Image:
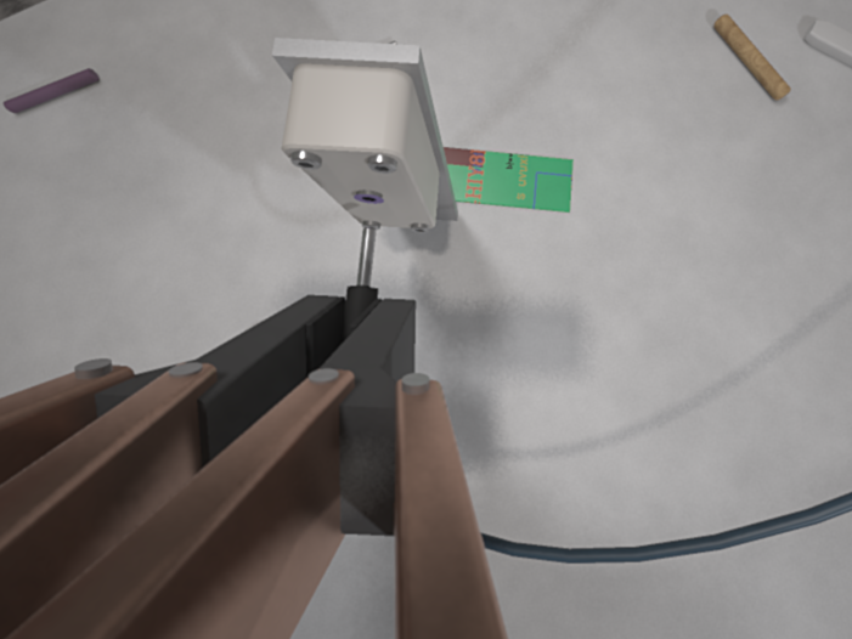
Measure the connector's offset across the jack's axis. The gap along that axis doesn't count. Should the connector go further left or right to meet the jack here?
left
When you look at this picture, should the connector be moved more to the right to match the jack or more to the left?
left
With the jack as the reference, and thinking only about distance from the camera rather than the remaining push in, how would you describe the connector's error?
Further from the camera than the target
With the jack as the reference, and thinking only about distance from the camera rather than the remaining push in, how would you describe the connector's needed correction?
Closer to the camera
